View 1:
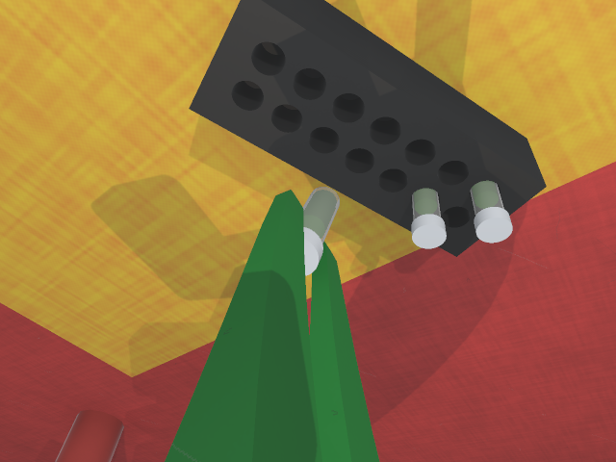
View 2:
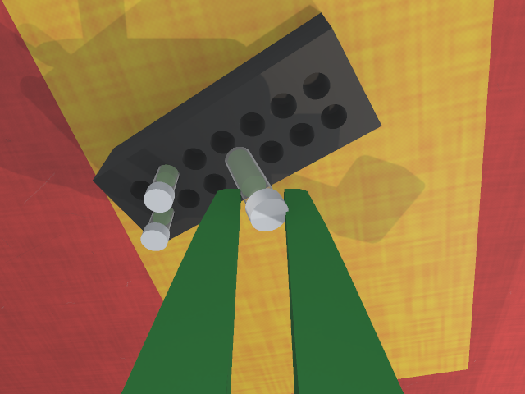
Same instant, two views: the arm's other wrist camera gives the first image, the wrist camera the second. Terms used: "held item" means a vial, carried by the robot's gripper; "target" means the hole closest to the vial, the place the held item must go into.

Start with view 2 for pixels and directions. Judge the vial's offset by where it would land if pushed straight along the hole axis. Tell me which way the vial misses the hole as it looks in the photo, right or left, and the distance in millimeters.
Left, 5.0 millimeters
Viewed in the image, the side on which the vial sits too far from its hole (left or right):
Left
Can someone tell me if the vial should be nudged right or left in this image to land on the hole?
It should be nudged right.
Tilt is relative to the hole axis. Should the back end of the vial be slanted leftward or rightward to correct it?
It should be slanted leftward.
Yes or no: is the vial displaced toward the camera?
No
